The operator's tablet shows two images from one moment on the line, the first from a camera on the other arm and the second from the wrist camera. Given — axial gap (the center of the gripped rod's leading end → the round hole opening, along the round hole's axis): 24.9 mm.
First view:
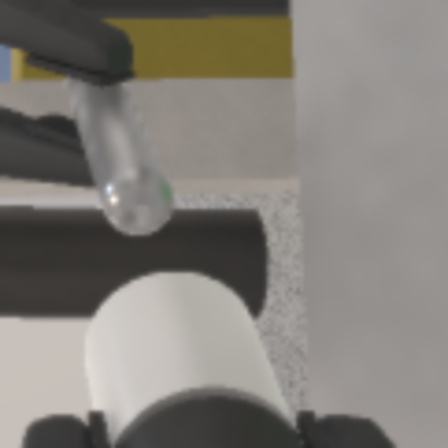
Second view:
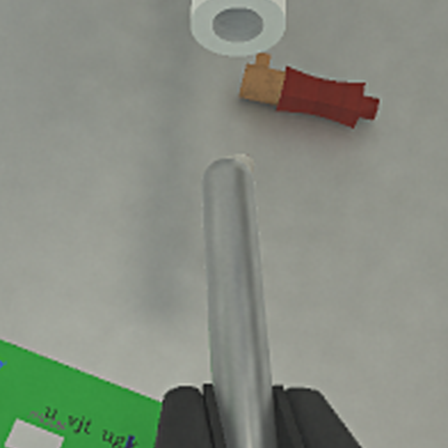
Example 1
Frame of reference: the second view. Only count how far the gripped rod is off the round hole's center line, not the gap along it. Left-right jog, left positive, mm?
-1 mm

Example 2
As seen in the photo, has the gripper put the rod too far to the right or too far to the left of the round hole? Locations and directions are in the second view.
It has put it too far to the left.

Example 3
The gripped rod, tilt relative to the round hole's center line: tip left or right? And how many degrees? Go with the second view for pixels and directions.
Left, 5°

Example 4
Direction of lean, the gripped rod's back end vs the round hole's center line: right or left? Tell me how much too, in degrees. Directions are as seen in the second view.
Right, 5°

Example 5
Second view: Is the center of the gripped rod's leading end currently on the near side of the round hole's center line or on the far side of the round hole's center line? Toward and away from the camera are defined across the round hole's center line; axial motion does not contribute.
Far side

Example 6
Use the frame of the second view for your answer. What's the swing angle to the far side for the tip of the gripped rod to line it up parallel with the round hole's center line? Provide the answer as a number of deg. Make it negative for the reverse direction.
+1
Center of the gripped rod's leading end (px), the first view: (142, 211)
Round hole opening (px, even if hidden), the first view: (169, 348)
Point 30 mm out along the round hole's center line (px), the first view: (126, 199)
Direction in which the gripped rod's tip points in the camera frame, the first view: [0.00, 0.31, -0.95]
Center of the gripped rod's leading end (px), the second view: (225, 162)
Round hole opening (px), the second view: (237, 25)
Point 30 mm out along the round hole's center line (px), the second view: (233, 190)
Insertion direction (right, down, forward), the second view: [0.09, -0.87, 0.49]
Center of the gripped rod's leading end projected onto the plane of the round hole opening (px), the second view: (230, 28)
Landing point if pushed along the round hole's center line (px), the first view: (181, 337)
